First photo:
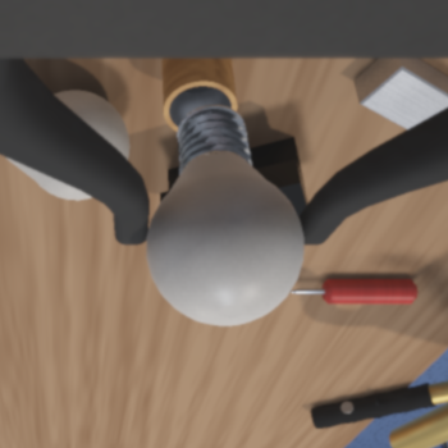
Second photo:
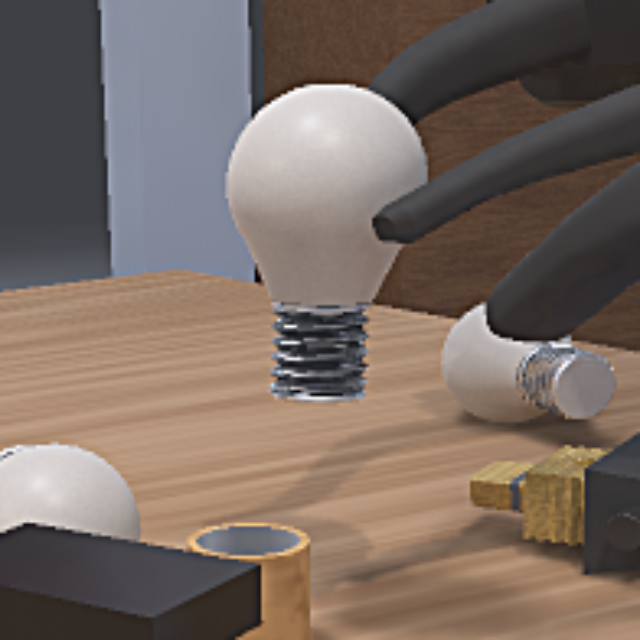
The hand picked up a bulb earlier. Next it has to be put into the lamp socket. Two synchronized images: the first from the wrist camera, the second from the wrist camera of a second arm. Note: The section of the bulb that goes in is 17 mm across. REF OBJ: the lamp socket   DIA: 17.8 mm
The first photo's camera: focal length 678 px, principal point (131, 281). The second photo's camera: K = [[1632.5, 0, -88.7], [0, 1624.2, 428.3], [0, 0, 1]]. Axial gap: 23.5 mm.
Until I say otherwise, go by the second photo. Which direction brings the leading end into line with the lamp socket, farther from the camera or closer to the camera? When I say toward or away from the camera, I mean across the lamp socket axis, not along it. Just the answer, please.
closer

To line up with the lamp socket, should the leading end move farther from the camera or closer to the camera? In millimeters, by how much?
9.5 mm closer

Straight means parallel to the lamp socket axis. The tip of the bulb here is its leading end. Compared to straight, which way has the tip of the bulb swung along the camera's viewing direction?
Toward the camera
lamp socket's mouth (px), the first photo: (200, 110)
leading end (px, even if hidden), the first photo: (211, 130)
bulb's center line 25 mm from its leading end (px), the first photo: (219, 205)
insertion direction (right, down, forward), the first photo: [0.00, -0.84, 0.54]
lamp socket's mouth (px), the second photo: (248, 540)
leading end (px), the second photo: (317, 395)
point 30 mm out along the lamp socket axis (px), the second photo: (243, 372)
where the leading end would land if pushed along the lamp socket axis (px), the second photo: (319, 524)
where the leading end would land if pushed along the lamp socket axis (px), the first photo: (205, 65)
